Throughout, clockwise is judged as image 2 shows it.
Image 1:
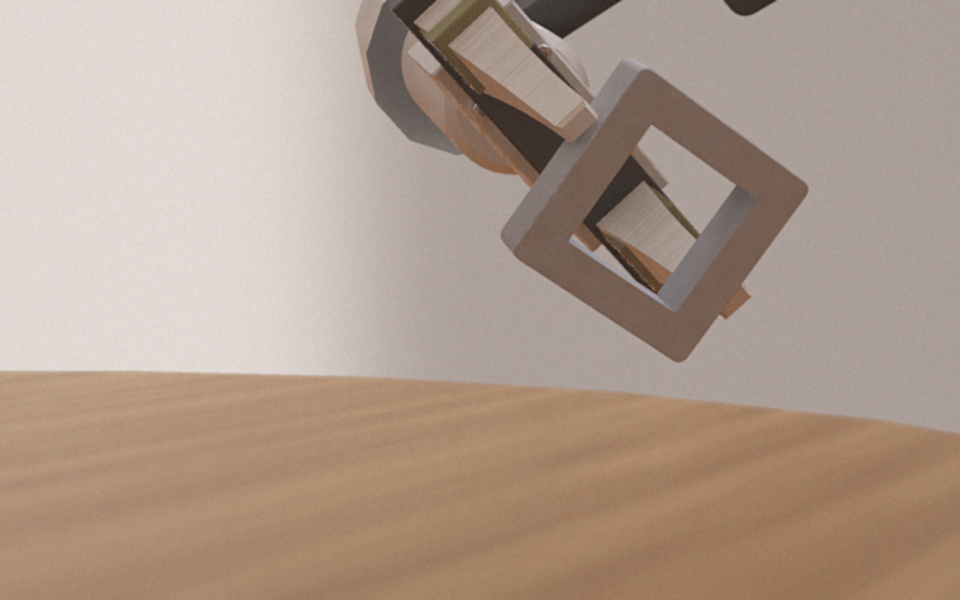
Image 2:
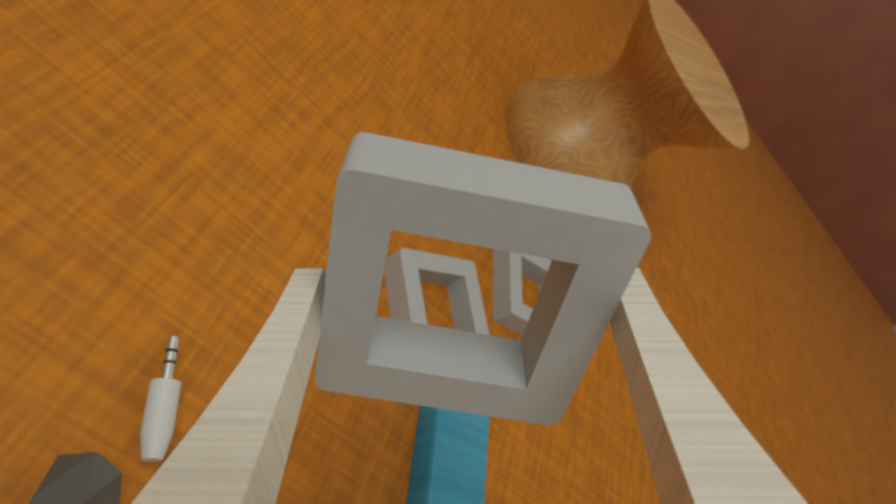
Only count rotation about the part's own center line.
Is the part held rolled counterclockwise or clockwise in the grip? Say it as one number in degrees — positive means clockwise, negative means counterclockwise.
+13
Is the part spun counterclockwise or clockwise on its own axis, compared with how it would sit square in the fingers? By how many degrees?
Clockwise, 13°
